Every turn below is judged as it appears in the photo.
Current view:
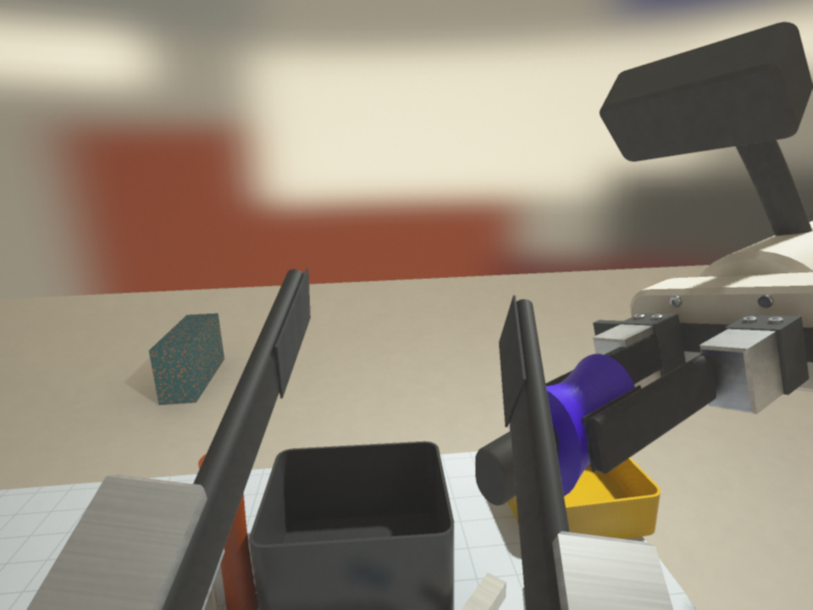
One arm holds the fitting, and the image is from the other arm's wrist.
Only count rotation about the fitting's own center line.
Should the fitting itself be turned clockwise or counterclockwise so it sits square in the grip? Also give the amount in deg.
15.2 deg counterclockwise
